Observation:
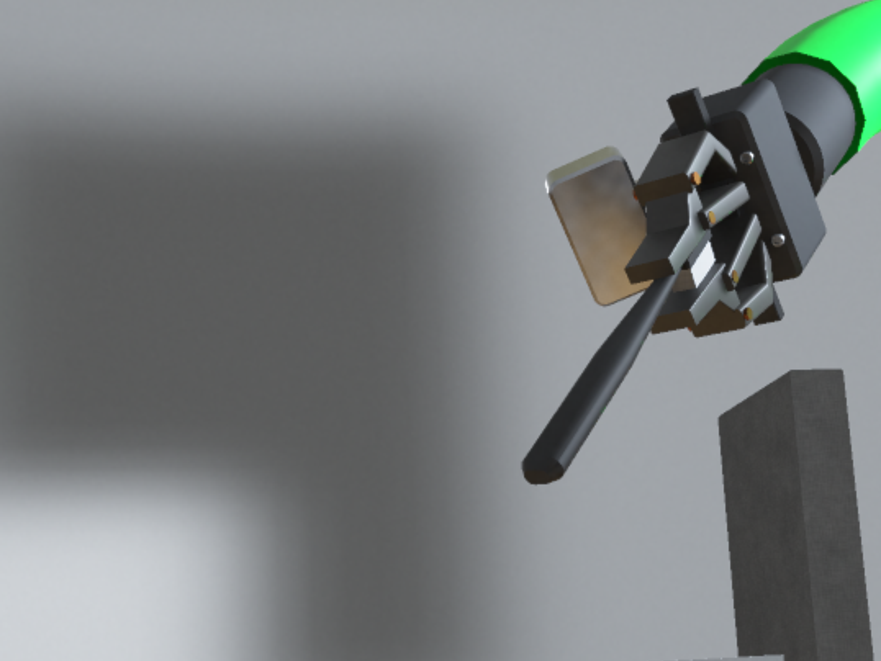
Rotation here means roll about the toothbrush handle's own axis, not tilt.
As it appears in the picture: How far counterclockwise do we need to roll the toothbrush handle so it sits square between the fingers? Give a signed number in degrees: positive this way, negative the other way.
+7

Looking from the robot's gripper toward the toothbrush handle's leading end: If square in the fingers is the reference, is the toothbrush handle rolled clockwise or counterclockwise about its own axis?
counterclockwise

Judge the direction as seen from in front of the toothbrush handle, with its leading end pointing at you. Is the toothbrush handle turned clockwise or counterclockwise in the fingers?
clockwise
